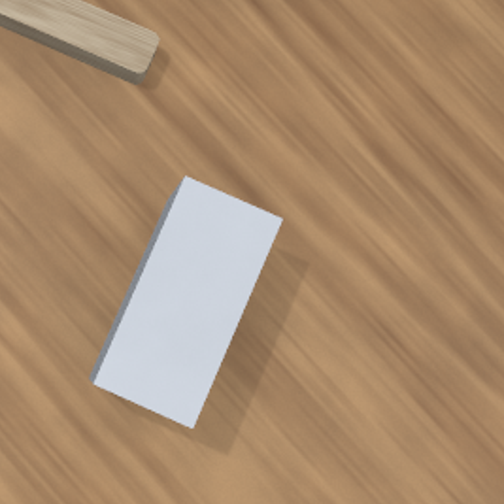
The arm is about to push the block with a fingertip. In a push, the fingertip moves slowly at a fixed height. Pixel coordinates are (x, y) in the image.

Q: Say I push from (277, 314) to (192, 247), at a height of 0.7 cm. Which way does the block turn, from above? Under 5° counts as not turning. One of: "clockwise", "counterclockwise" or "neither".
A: counterclockwise

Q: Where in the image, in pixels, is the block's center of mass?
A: (179, 303)
